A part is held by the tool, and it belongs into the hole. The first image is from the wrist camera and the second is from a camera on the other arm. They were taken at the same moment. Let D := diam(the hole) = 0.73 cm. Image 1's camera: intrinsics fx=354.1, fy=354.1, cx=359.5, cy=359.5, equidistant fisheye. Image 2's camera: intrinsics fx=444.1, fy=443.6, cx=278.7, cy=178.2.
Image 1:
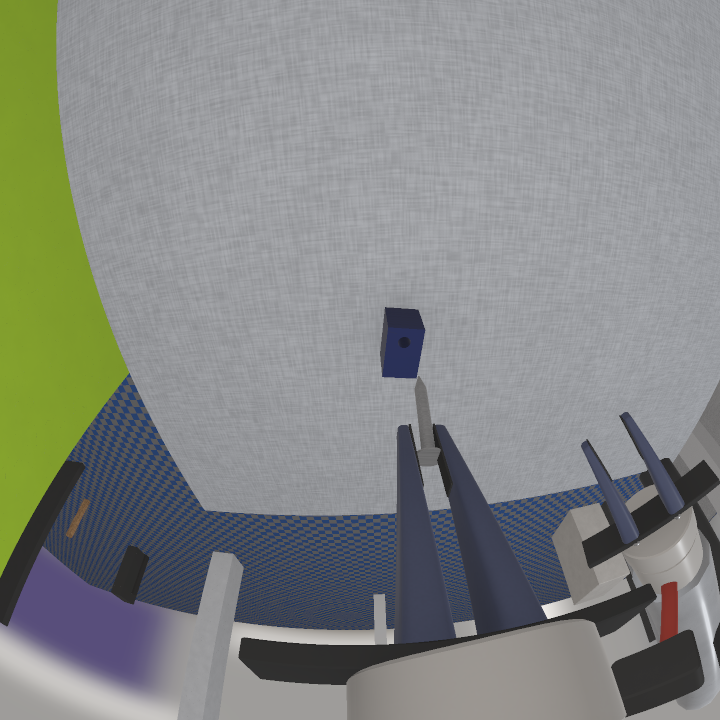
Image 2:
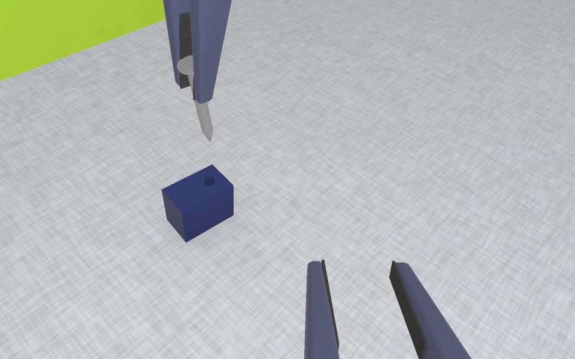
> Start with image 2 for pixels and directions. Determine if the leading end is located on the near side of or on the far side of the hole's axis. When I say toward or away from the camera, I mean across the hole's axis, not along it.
Near side
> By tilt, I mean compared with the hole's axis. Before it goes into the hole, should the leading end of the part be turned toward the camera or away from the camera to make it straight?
toward
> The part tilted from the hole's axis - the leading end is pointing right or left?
Right
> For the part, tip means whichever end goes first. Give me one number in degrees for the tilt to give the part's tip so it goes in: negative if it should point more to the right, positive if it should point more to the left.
+7.1°
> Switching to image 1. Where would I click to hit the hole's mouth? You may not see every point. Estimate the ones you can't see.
(404, 342)
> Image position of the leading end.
(418, 376)
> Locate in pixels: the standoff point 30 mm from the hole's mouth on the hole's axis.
(410, 373)
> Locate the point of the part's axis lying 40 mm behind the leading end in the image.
(427, 443)
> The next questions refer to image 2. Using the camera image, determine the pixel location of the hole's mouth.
(209, 180)
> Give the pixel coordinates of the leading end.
(210, 141)
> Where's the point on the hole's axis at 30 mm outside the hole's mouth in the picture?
(206, 141)
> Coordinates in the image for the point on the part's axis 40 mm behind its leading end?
(195, 78)
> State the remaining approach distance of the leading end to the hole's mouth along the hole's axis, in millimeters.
32.5 mm
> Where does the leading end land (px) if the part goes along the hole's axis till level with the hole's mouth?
(212, 184)
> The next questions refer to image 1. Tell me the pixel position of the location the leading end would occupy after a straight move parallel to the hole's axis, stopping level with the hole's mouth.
(410, 343)
